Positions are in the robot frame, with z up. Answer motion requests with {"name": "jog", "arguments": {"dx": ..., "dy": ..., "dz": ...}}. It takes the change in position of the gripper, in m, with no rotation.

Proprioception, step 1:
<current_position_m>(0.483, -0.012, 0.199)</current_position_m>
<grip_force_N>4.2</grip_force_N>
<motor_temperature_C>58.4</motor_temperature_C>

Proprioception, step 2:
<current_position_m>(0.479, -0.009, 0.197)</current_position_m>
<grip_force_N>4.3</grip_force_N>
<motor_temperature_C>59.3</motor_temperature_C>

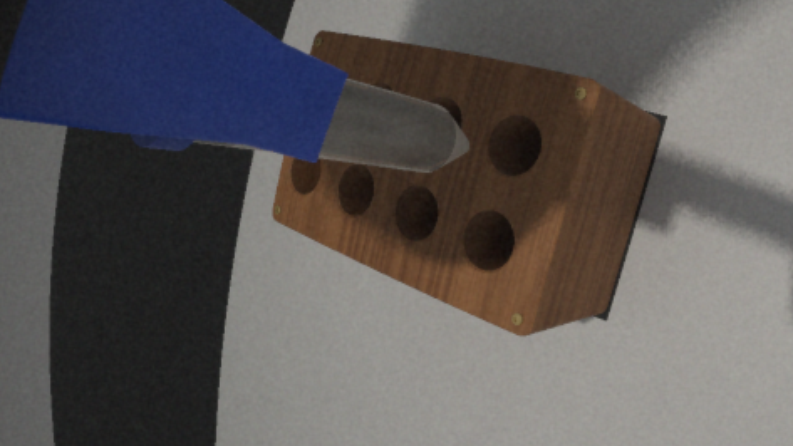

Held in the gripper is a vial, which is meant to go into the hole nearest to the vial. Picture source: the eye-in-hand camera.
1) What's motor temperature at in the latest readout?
59.3 C
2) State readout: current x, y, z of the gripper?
(0.479, -0.009, 0.197)
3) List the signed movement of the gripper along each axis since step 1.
(-0.004, 0.003, -0.002)
